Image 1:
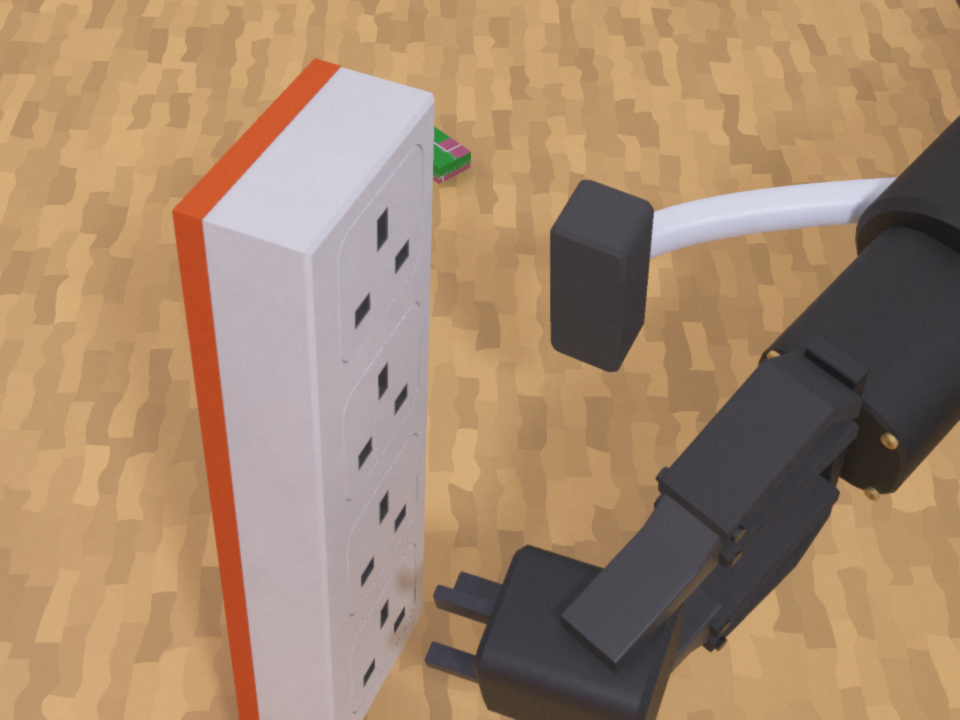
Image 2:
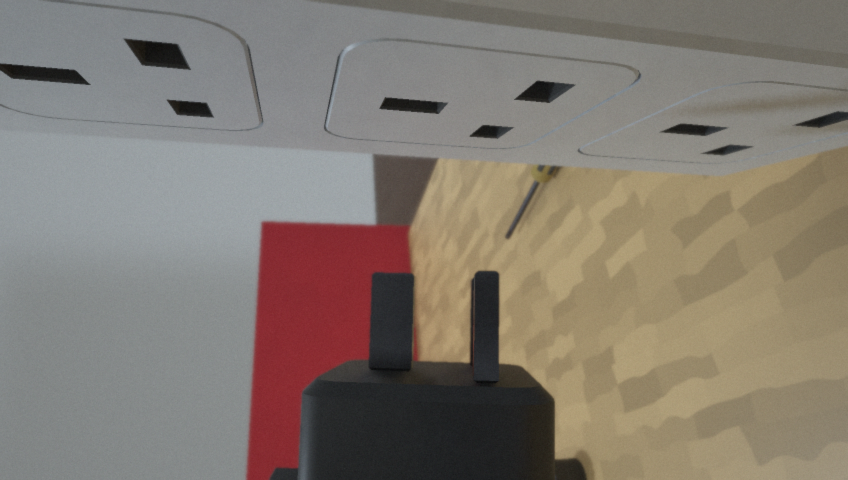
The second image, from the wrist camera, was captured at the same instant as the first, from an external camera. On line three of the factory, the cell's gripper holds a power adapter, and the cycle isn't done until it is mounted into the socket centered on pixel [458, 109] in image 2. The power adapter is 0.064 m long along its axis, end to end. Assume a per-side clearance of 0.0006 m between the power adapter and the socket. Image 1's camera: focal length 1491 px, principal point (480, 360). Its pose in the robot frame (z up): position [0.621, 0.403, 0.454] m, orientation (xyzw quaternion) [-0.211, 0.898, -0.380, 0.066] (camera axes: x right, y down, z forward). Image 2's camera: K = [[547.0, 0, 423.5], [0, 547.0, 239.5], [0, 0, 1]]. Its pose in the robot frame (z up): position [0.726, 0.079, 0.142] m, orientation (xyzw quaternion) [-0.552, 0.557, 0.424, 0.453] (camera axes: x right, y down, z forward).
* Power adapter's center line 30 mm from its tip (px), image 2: (429, 436)
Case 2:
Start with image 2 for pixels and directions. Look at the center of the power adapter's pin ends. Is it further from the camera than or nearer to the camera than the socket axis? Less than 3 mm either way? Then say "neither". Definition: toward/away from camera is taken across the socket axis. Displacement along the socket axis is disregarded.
Further
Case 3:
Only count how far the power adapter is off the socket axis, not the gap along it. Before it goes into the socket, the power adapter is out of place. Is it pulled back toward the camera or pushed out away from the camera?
Pushed out
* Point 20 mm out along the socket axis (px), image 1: (447, 547)
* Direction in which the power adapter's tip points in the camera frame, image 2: [0.02, -0.99, 0.11]
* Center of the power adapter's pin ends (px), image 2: (433, 273)
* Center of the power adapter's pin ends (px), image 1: (439, 605)
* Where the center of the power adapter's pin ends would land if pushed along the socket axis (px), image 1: (354, 573)
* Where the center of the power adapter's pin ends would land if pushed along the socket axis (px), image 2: (434, 139)
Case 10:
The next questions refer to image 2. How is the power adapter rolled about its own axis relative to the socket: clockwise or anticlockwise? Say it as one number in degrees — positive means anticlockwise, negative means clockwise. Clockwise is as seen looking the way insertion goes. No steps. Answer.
+17
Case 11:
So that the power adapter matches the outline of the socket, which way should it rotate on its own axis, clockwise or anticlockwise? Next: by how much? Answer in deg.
Clockwise, 17°
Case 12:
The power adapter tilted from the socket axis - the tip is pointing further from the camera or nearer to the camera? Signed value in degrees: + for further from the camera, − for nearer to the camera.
+2
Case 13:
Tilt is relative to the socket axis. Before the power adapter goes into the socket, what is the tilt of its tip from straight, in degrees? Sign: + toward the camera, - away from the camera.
-2°
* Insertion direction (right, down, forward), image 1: [-0.92, -0.30, 0.25]
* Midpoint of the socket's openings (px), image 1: (384, 524)
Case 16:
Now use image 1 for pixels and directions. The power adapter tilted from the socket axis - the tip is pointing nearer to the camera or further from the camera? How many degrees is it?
0°
